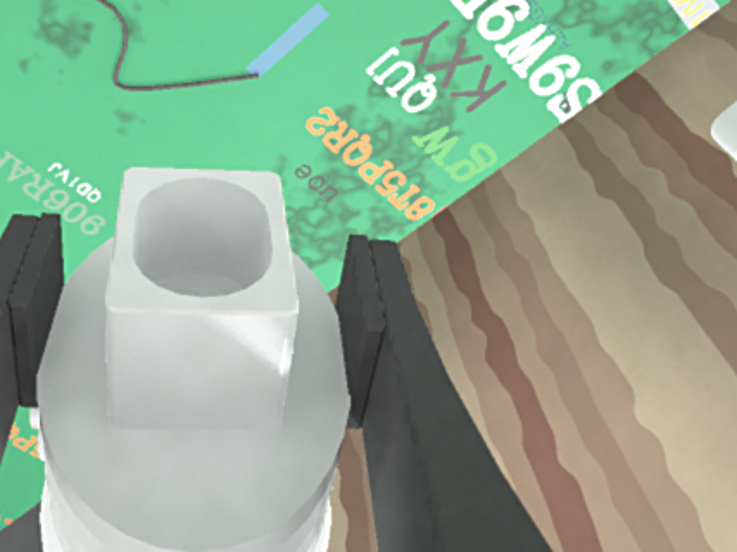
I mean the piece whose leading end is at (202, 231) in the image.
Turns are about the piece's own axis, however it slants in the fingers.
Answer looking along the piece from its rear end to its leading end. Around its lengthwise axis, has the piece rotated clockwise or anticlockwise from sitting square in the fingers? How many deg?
3° clockwise
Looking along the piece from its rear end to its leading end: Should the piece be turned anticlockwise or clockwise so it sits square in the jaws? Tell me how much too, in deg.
3° anticlockwise
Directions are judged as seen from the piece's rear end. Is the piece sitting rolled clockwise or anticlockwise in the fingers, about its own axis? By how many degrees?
3° clockwise
